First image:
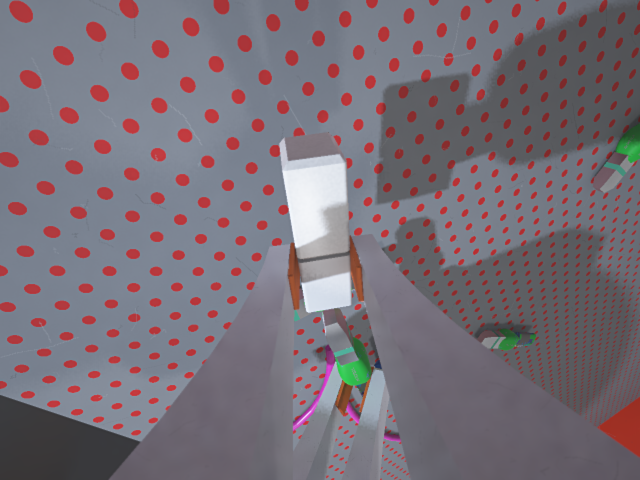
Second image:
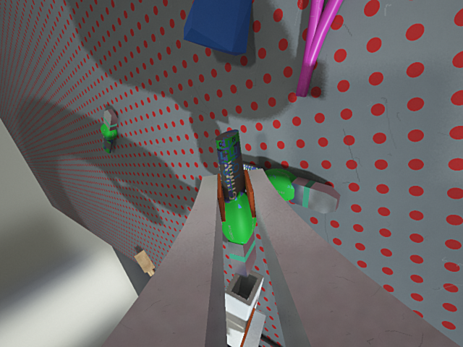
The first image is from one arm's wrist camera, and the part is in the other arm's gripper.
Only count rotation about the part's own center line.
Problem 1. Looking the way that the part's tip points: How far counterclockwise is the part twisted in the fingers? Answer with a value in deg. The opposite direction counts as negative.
-30

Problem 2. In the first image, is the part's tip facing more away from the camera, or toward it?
Toward
